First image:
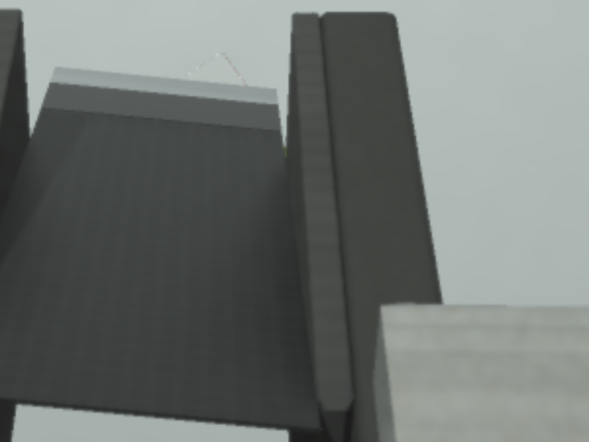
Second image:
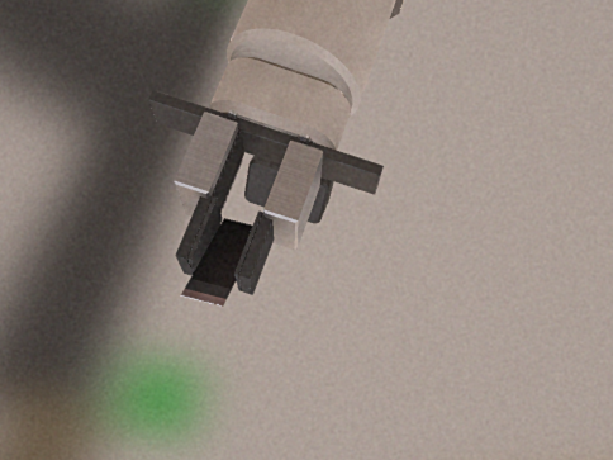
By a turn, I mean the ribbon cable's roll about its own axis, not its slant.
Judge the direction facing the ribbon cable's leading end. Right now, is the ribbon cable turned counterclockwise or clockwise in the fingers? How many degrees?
5.1° counterclockwise
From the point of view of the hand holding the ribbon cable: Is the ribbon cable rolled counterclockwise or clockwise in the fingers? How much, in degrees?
5.1° clockwise
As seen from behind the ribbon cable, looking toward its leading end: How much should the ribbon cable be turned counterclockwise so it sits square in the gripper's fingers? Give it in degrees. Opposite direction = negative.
5.1
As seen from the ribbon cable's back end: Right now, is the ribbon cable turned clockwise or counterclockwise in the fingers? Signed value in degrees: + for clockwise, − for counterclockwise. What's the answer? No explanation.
5.1
